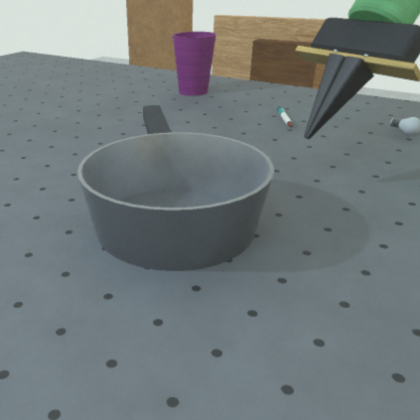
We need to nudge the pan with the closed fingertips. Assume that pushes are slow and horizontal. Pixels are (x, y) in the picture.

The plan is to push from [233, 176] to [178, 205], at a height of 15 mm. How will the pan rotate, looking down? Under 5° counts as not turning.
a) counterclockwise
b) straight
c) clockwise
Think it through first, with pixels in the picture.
In the picture, it goes mostly left.
The center of mass is at [173, 201]. Projected to the push's height, it's at [173, 207].
The push's line passes through the center of mass.
Pushing left, through the center of mass, slides it with almost no turn.
Answer: b
